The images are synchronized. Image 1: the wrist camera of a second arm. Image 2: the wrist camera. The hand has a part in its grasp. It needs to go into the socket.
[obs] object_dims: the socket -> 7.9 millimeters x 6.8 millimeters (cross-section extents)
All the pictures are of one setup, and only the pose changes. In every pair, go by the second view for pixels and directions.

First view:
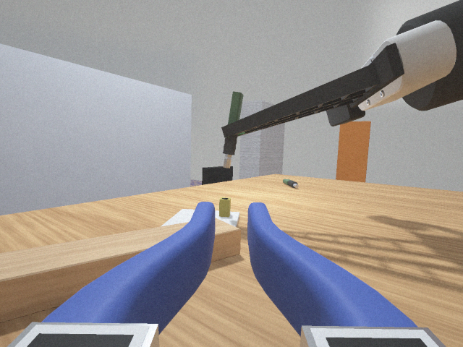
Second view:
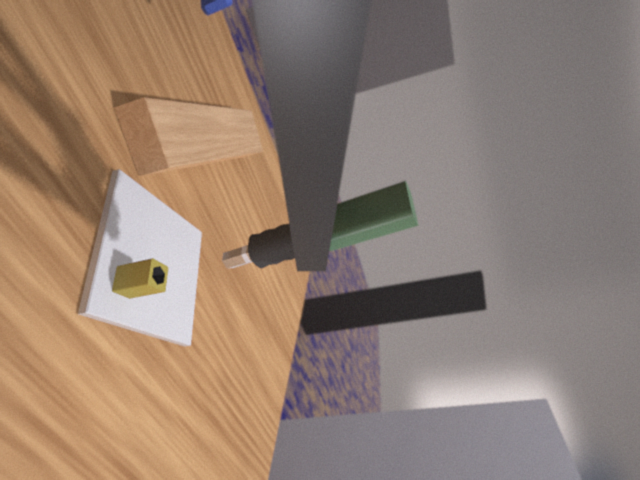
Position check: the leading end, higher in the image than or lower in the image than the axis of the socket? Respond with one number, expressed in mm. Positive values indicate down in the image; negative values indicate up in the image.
0
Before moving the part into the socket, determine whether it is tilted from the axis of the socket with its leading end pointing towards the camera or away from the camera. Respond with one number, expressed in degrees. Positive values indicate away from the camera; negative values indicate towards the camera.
+6
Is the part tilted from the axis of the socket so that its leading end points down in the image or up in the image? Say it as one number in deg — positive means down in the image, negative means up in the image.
+5
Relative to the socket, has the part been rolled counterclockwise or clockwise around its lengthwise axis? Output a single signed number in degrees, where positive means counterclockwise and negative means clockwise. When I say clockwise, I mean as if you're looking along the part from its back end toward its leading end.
-7
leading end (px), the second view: [227, 260]

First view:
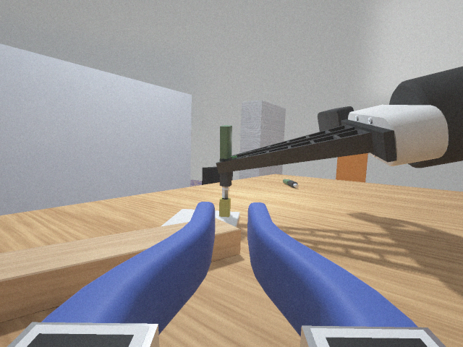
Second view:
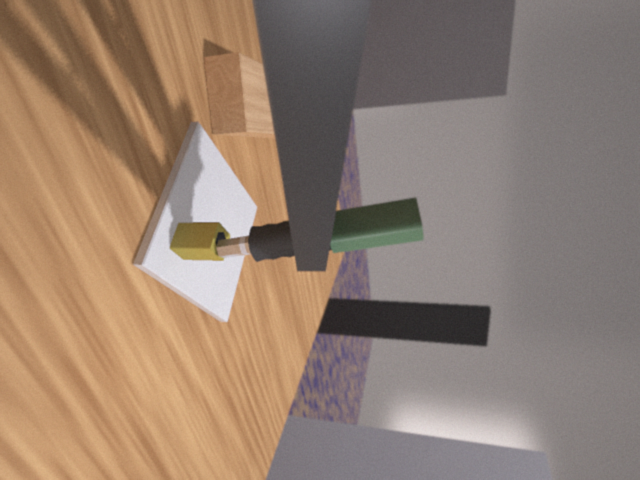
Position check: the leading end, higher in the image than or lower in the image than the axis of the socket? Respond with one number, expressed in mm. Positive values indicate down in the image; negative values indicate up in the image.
+3
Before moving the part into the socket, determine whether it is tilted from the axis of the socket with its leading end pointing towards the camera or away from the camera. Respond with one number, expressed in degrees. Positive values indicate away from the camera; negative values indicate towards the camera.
-5
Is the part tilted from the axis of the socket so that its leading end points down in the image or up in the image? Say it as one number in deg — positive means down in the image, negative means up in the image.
+9
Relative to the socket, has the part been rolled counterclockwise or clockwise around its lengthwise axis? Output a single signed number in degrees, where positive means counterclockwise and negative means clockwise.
-12
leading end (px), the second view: [220, 249]

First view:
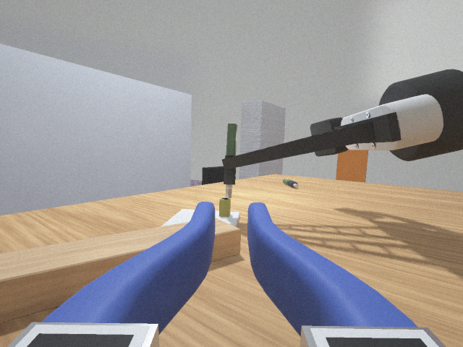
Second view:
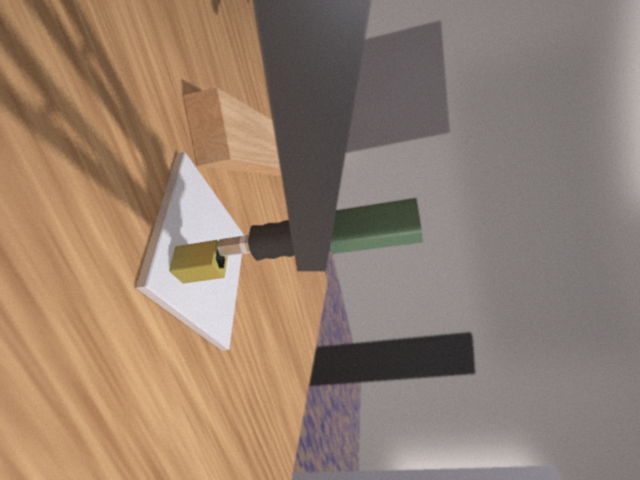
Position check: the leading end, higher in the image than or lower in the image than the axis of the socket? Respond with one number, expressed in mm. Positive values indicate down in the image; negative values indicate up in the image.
-4
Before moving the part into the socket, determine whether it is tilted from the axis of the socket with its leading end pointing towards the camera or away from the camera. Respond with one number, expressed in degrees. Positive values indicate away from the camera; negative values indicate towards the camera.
+2
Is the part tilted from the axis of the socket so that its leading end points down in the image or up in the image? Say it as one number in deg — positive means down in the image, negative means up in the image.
-1
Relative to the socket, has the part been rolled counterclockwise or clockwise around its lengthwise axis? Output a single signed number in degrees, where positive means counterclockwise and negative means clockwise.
-2
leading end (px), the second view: [221, 247]

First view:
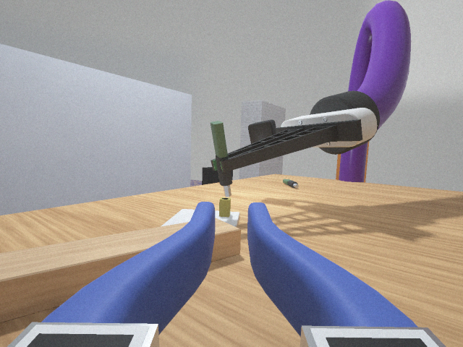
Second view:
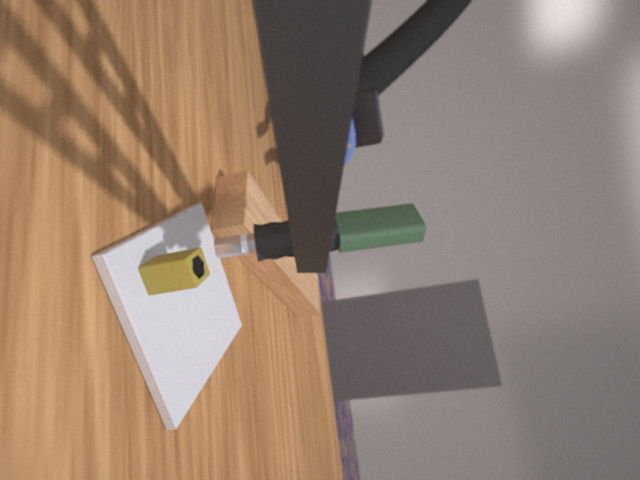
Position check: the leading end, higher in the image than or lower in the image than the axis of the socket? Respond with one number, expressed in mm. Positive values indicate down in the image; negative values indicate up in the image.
-5
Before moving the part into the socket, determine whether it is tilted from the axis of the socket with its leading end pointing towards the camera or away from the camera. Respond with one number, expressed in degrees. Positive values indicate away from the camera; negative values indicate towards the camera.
-18
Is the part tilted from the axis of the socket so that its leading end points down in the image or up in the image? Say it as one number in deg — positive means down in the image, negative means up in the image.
-3
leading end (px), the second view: [215, 248]
